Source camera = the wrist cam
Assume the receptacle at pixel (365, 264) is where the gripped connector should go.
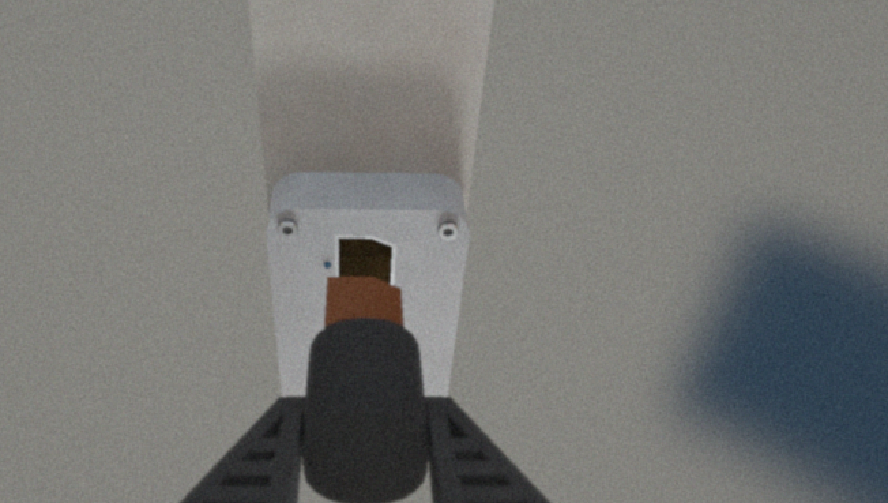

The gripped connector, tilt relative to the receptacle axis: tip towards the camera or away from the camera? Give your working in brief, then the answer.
If it were straight, the gripped connector would be seen about 46° from end-on
It's seen about 40° from end-on
Its back end leans 46 - 40 = 6° towards the camera, so its tip points away from the camera
=> Away

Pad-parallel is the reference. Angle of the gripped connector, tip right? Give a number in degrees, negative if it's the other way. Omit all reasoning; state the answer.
0

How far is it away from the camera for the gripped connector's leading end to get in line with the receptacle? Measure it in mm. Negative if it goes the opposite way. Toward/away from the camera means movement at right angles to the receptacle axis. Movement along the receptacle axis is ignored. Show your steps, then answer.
Tip at (364, 314), receptacle at (365, 264)
Gap along the axis ≈ 43.2 mm
Pushed straight in, it lands at (365, 176)
Its miss has a component of 88.1 px towards the camera
Scale that way ≈ 3.25 px/mm
Offset = 88.1 / 3.25 = 27.1 mm
=> 27.1

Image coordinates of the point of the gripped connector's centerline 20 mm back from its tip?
(364, 394)

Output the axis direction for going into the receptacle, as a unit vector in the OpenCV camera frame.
[0.00, -0.65, 0.76]

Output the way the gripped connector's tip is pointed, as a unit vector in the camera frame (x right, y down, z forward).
[0.00, -0.56, 0.83]

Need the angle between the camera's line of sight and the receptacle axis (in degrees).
42

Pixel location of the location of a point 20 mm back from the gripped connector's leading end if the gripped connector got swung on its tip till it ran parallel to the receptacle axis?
(363, 403)
